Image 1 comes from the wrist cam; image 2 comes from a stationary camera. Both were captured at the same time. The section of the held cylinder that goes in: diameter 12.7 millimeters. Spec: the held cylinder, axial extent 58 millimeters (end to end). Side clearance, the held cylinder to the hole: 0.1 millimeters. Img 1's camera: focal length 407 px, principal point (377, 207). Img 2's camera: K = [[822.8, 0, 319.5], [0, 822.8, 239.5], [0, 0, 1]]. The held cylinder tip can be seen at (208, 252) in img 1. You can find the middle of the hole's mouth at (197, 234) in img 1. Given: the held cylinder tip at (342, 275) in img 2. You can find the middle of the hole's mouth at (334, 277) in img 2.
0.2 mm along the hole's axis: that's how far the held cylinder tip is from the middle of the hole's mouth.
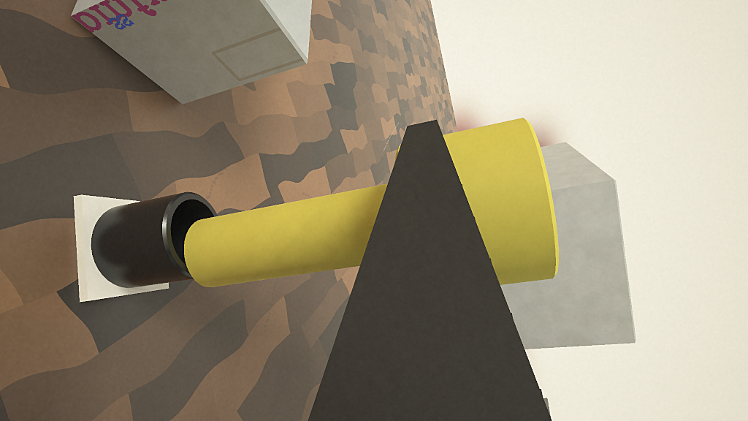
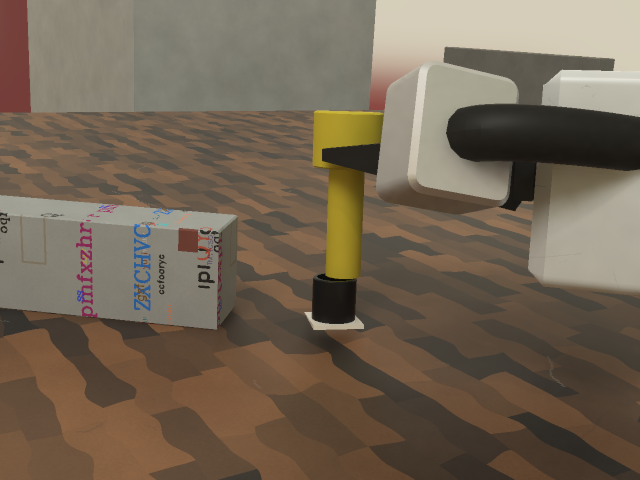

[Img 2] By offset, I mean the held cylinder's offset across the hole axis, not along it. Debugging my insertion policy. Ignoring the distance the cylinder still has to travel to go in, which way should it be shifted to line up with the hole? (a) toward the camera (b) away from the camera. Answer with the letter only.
a

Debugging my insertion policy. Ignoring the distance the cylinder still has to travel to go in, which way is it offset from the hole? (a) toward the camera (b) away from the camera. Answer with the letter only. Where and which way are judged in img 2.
b

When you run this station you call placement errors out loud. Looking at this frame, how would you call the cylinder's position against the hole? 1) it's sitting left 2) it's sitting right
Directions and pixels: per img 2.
2

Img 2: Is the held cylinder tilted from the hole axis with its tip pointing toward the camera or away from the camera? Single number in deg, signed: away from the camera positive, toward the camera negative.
0
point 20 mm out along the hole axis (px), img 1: (297, 216)
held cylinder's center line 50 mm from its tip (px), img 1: (483, 206)
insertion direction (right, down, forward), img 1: [-0.96, 0.17, 0.24]
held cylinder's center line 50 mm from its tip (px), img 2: (348, 135)
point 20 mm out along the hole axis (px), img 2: (337, 221)
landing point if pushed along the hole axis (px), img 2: (342, 275)
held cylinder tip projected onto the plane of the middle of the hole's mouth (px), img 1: (207, 253)
